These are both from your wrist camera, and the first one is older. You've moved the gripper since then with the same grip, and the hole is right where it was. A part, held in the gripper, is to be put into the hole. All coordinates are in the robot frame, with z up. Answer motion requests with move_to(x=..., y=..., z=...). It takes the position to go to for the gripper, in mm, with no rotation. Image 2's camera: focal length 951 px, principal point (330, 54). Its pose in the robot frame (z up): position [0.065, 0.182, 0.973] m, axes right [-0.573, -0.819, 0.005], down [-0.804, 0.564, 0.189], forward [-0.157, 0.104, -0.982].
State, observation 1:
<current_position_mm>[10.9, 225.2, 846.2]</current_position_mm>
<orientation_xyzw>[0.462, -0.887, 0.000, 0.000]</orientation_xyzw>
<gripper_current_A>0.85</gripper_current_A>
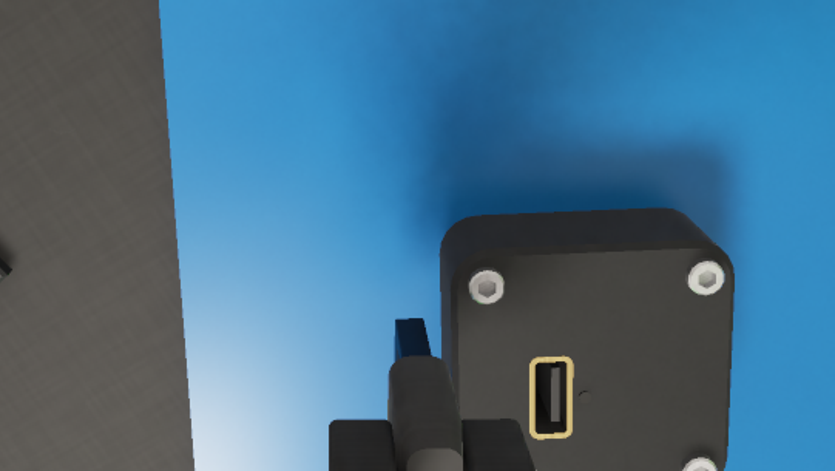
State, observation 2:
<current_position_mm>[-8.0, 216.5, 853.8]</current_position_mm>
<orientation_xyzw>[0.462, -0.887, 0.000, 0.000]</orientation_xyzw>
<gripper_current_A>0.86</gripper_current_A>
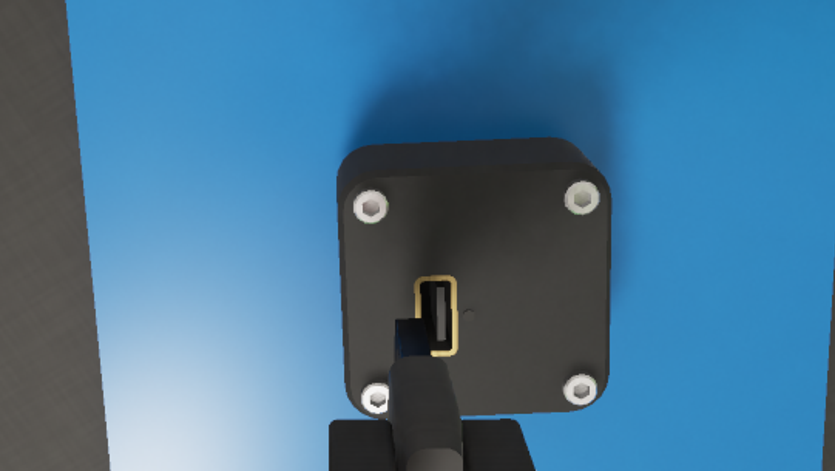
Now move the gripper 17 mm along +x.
move_to(x=9.0, y=216.5, z=853.8)
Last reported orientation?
[0.462, -0.887, 0.000, 0.000]
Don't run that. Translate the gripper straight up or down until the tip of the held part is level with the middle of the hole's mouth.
move_to(x=-8.0, y=216.5, z=843.9)
